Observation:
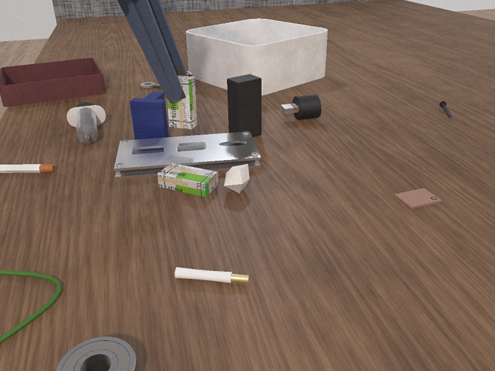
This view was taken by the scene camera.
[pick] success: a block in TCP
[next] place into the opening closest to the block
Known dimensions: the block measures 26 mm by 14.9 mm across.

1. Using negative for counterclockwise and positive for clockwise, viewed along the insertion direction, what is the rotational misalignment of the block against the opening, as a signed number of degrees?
+29°
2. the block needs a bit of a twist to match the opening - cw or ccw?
ccw
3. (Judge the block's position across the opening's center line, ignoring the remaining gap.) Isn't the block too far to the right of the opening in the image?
No
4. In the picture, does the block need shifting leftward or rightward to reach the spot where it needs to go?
It needs shifting rightward.
